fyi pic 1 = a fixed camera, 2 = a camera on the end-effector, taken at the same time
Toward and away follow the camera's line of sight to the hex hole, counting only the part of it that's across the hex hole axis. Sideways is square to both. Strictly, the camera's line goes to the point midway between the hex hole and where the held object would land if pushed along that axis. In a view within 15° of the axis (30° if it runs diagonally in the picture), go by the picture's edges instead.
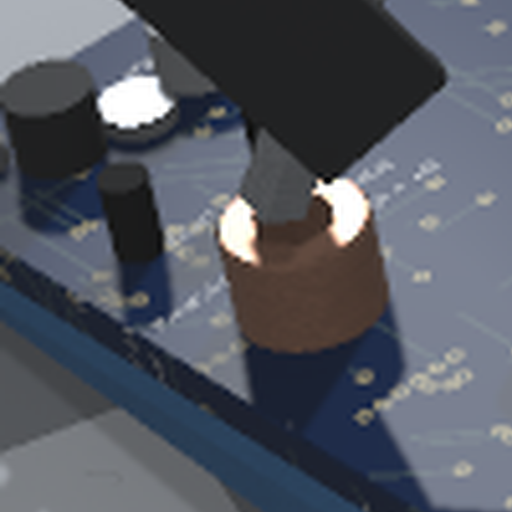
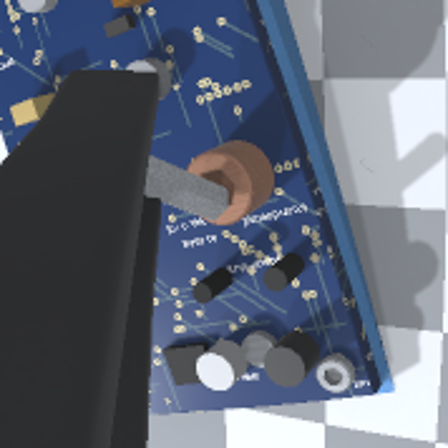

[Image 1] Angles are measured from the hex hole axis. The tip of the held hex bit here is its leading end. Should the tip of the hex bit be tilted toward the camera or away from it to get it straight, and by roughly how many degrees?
Toward the camera, 26°
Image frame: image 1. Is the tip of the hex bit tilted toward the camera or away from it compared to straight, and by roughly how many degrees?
Away from the camera, 26°
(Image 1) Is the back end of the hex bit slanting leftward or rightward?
It slants rightward.
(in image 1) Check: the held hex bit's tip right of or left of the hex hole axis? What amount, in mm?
Left, 0.9 mm
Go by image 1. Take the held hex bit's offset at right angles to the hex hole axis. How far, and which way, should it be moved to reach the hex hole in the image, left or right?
0.9 mm right
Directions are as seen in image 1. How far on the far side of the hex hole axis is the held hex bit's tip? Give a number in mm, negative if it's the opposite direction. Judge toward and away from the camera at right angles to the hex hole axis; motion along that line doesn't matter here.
1.7
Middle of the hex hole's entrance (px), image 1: [293, 218]
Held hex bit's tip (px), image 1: [276, 194]
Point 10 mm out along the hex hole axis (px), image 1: [270, 119]
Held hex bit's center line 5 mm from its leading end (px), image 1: [287, 162]
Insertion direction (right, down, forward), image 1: [0.05, 0.80, 0.60]
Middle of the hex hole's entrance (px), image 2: [216, 189]
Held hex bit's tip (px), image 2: [214, 203]
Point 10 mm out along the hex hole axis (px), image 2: [184, 206]
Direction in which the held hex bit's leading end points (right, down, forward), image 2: [0.60, 0.32, 0.73]
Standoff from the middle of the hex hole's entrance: 1.5 mm
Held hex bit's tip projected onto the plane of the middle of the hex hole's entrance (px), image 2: [219, 200]
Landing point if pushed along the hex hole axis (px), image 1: [279, 209]
